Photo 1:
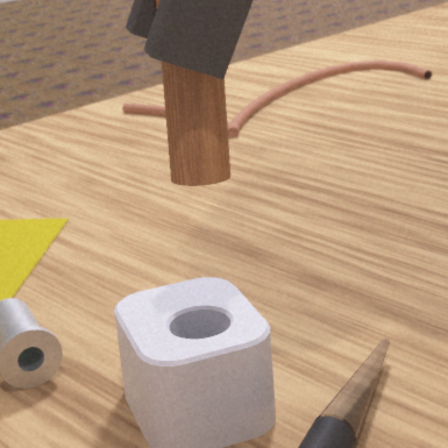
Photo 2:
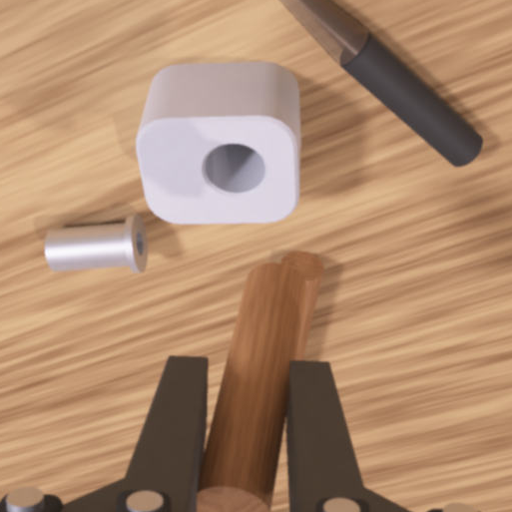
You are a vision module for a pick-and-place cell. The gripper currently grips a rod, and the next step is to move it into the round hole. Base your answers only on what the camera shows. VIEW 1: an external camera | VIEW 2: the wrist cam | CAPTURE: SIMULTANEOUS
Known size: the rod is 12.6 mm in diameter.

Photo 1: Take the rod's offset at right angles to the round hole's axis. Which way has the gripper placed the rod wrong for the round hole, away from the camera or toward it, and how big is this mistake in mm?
Toward the camera, 10.8 mm.
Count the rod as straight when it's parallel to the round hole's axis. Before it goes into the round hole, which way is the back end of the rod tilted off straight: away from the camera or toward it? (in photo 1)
The back end is tilted 6° away from the camera.
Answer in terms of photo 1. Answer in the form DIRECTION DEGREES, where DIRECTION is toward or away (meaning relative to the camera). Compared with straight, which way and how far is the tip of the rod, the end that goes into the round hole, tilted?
toward 6
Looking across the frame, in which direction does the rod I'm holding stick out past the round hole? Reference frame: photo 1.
To the right.
